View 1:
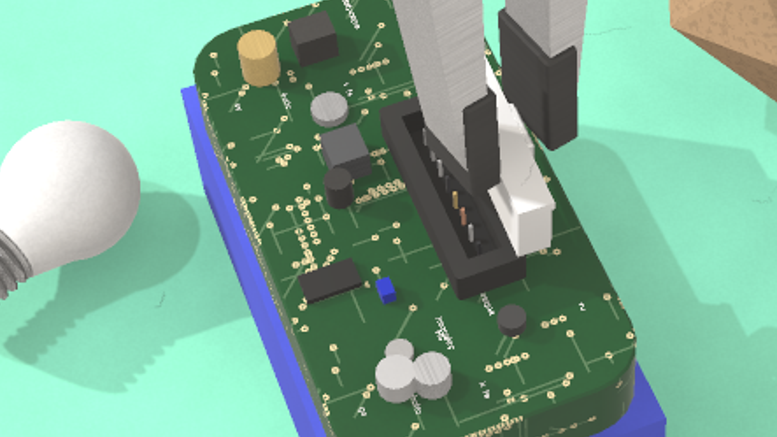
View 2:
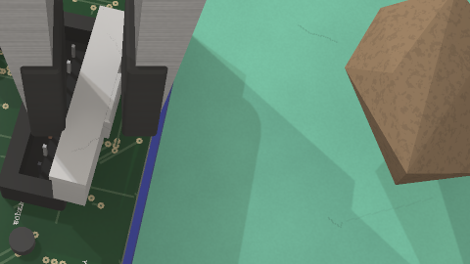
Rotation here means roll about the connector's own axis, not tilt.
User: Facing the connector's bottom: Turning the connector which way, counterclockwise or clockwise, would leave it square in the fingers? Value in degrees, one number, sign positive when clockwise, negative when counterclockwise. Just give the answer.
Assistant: 15
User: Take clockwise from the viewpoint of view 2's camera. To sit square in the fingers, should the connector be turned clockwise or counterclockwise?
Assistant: Counterclockwise
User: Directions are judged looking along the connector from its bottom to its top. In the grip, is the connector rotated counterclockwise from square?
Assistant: Yes
